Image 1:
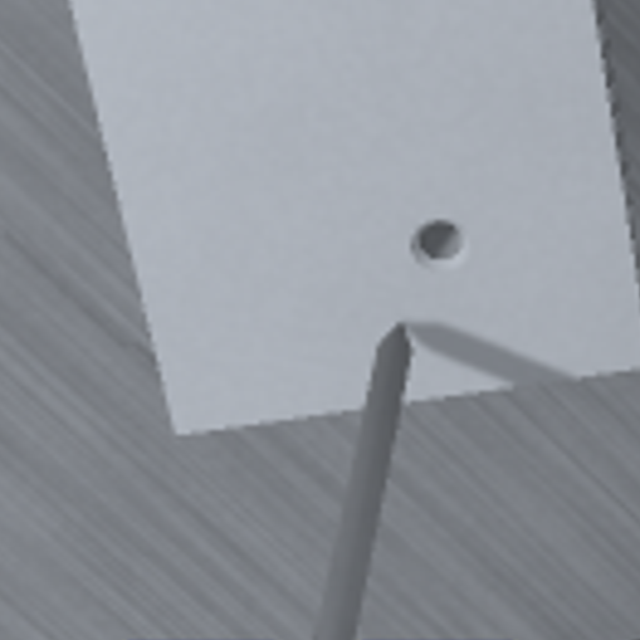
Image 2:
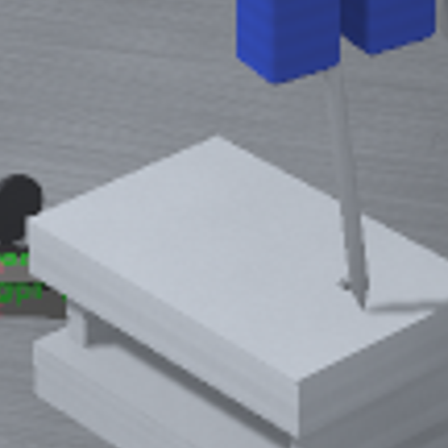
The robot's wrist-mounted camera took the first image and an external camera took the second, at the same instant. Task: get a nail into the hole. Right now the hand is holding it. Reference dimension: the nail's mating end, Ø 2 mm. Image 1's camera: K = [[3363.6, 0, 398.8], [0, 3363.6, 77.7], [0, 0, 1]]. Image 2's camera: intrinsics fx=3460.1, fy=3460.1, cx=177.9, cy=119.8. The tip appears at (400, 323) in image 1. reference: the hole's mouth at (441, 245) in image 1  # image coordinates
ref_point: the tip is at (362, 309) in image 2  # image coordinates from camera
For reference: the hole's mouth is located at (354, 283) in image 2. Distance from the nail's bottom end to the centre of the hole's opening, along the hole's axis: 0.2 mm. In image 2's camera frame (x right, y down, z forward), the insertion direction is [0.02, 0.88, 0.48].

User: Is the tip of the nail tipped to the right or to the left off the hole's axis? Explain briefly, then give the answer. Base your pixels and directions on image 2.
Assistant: Tip at (362, 309)
20 mm back along its center line: (342, 146)
If it were straight, that would be at (363, 142)
The difference has a component of 21.1 px to the left
At about 9.82 px/mm, that's 21.1 / 9.82 = 2.1 mm
Its rear end leans asin(2.1 / 20) = 6° that way, so its tip points to the right
Answer: Right
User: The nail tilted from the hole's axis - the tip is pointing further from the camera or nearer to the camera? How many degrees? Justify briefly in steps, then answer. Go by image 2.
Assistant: If it were straight, the nail would be seen about 58° from end-on
It's seen about 57° from end-on
Its rear end leans 58 - 57 = 1° nearer to the camera, so its tip points further from the camera
Answer: Further, 1°
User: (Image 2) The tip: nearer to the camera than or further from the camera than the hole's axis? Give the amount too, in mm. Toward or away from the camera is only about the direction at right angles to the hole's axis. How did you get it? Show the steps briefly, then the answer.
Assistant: Image 2: tip at (362, 309), hole at (354, 283)
Image 1: tip at (400, 323), hole at (441, 245)
Let g be the gap along the axis, d the offset away from image 2's camera, and s the offset to the right in image 2
s ≈ 0.9 mm
In image 2 it looks -2.7 mm out along the axis: 0.85 g + 0.52 d = -2.7
In image 1 it looks 4.4 mm out along the axis: 0.51 g - 0.71 d + 0.49 s = 4.4
Solving: g = 0.2 mm, d = -5.5 mm
Answer: Nearer, 5.5 mm
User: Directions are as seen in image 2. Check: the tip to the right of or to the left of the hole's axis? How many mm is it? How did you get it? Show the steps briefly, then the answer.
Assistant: Tip at (362, 309), hole at (354, 283)
Gap along the axis ≈ 0.2 mm
Pushed straight in, it lands at (362, 310)
Its miss has a component of 8.4 px to the right
Scale that way ≈ 9.49 px/mm
Offset = 8.4 / 9.49 = 0.9 mm
Answer: Right, 0.9 mm
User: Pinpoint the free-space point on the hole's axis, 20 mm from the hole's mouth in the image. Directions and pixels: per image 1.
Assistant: (445, 446)
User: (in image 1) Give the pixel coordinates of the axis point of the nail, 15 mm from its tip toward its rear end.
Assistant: (370, 465)
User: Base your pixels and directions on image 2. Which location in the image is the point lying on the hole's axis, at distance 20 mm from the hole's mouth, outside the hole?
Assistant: (354, 118)
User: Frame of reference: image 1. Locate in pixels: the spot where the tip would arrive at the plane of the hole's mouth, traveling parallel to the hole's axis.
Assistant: (400, 322)
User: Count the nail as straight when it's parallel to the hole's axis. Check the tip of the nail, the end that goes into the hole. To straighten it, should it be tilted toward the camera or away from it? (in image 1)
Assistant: Toward the camera
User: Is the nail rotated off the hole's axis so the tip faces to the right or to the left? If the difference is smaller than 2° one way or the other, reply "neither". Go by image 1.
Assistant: Right
